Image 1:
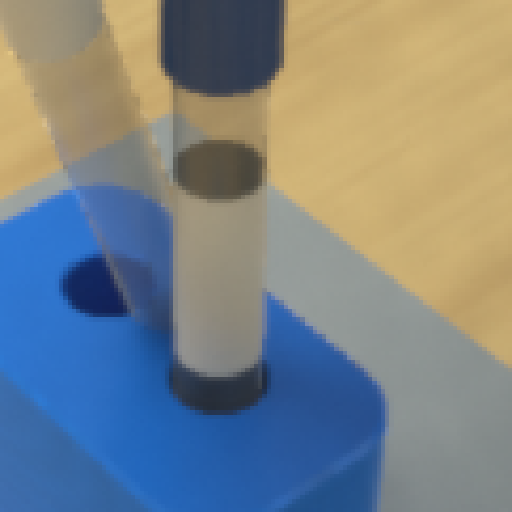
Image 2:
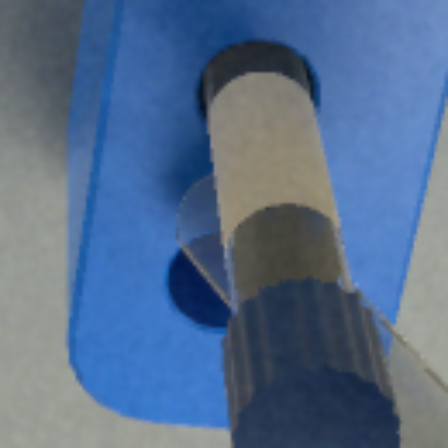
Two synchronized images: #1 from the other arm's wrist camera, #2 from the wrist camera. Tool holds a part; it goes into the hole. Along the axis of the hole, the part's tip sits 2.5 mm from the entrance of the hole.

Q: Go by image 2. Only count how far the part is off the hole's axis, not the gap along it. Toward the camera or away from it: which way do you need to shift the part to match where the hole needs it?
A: Away
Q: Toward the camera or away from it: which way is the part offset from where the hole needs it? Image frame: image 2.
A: Toward
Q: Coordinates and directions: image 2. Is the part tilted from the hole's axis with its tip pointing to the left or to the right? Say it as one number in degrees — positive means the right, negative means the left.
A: -19
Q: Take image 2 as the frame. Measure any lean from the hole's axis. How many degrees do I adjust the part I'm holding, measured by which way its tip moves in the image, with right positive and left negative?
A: 19°
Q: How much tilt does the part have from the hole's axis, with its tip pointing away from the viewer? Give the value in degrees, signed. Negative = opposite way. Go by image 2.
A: -1
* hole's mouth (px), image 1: (109, 283)
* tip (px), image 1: (170, 298)
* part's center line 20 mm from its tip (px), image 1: (123, 187)
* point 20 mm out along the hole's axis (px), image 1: (102, 132)
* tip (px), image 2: (219, 213)
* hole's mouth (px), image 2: (224, 282)
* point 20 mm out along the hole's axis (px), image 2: (239, 410)
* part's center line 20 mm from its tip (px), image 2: (318, 326)
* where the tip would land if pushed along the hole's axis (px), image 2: (217, 199)
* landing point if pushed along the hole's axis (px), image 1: (170, 316)
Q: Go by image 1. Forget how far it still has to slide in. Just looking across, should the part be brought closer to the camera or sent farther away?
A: farther away
